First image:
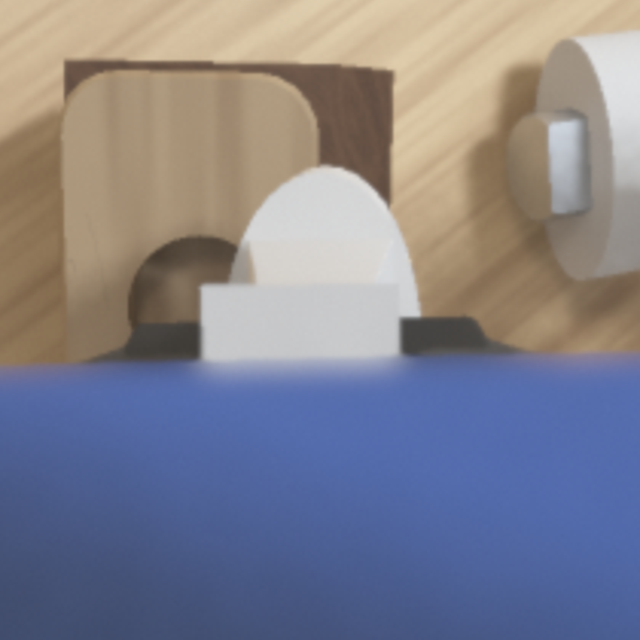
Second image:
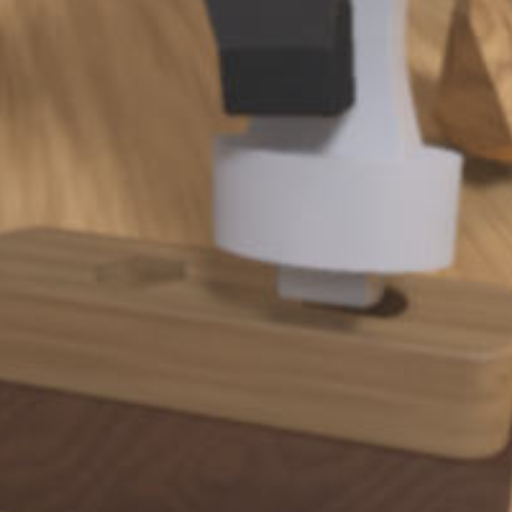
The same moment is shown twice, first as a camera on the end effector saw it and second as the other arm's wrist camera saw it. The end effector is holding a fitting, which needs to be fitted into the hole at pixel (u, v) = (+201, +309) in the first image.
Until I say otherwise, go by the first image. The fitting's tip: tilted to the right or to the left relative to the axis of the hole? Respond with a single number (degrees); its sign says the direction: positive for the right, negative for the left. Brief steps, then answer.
Tip at (330, 318)
20 mm back along its center line: (322, 350)
If it were straight, that would be at (335, 349)
The difference has a component of 12.6 px to the left
At about 10.4 px/mm, that's 12.6 / 10.4 = 1.2 mm
Its back end leans asin(1.2 / 20) = 3° that way, so its tip points to the right
=> 3
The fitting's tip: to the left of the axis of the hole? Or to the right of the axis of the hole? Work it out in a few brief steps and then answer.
Tip at (330, 318), hole at (201, 309)
Gap along the axis ≈ 7.0 mm
Pushed straight in, it lands at (328, 309)
Its miss has a component of 127.5 px to the right
Scale that way ≈ 8.63 px/mm
Offset = 127.5 / 8.63 = 14.8 mm
=> Right
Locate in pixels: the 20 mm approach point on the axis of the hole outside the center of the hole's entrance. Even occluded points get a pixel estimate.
(187, 337)
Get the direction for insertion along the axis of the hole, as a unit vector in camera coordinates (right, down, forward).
[-0.03, -0.23, 0.97]
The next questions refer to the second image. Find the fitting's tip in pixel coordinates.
(330, 293)
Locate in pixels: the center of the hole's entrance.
(355, 300)
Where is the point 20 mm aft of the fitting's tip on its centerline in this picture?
(335, 150)
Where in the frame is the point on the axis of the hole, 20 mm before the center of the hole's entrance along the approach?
(359, 178)
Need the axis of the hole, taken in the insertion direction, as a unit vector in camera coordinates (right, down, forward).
[-0.04, 0.93, 0.36]
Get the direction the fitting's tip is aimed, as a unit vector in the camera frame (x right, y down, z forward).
[-0.05, 0.95, 0.31]
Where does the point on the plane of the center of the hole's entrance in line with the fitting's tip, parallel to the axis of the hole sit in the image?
(329, 338)
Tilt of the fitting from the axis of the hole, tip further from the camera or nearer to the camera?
Nearer
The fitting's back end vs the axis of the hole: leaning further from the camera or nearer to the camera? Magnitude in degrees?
Further, 3°
